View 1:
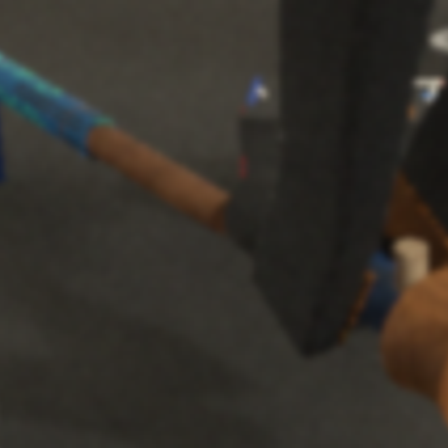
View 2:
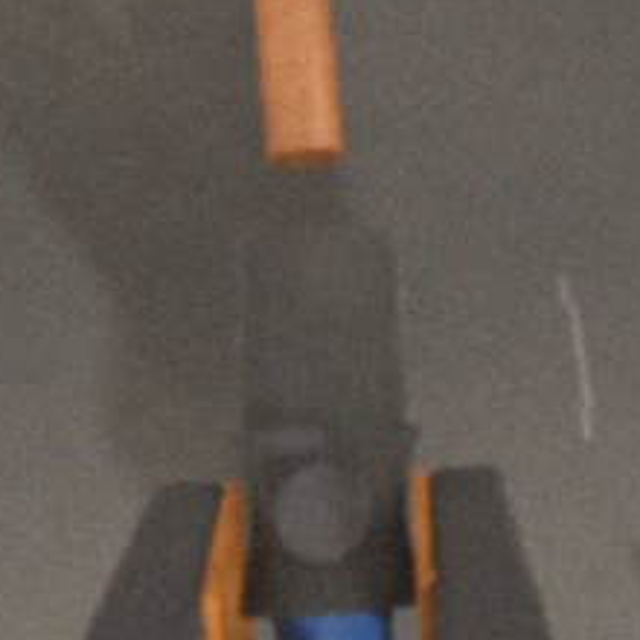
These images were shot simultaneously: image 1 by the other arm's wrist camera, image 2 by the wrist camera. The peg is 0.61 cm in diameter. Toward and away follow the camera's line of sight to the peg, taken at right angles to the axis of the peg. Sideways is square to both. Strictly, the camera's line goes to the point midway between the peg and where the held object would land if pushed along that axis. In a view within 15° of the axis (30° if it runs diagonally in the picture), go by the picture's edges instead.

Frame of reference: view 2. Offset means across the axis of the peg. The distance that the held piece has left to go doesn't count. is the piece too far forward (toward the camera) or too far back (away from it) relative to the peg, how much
too far forward, 3.9 mm

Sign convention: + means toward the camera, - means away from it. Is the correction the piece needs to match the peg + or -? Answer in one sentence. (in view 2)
The correction is -.

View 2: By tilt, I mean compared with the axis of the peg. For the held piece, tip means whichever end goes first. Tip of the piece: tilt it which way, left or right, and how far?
3° to the left

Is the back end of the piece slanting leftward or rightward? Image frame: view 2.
It slants leftward.

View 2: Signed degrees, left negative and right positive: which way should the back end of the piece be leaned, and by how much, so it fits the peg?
+3°
